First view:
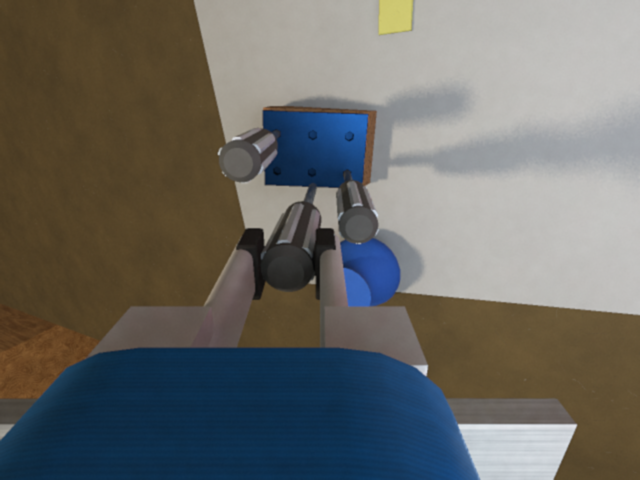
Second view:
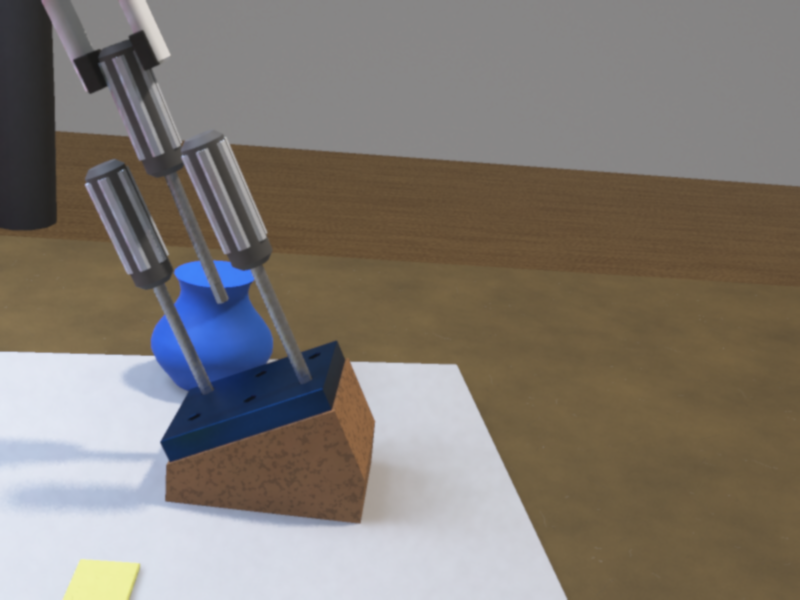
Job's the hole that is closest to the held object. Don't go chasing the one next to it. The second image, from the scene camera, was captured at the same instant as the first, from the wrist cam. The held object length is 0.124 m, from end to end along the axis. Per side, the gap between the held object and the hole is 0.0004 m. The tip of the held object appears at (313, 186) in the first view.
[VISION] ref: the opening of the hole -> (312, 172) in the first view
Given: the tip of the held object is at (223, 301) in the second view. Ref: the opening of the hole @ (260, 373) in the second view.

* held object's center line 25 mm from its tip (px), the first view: (309, 196)
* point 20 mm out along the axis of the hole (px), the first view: (310, 178)
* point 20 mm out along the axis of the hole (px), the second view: (243, 336)
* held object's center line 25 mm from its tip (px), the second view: (203, 252)
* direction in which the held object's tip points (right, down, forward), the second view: [0.32, 0.89, 0.31]
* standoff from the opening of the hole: 0.039 m
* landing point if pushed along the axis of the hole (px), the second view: (256, 374)
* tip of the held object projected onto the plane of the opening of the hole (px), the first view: (315, 174)

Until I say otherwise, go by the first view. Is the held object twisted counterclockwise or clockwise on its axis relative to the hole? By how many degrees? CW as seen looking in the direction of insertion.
Hard to tell from this view: probably between 3° clockwise and 29° counterclockwise. A closer look or another angle would help.

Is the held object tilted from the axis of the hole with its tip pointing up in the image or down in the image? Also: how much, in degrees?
1° down

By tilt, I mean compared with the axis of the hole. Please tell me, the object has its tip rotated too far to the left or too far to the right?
Too far to the right.

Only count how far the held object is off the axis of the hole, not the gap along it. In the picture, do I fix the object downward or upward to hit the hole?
Fix it upward in the picture.
